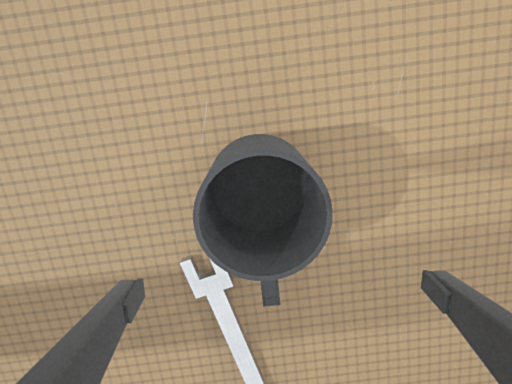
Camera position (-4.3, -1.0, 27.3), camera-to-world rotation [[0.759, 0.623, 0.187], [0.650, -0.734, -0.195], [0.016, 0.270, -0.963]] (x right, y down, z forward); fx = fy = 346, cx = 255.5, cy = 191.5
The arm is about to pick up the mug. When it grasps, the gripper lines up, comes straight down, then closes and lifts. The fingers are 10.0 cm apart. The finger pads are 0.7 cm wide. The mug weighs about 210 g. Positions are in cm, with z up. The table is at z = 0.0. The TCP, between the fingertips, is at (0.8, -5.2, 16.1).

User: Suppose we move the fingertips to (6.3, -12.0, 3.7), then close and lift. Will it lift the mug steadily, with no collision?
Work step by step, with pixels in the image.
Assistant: Open fingertips: (198, 301) and (327, 297)
Their height above the table: 3.7 cm
Way in: clear.
Between the pads: nothing. They close 0.8 cm to the side of it.
Answer: No

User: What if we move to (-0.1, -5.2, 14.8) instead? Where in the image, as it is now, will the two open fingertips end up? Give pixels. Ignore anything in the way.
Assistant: (136, 256) and (390, 249)

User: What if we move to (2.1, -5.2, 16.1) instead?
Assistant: (173, 307) and (444, 298)
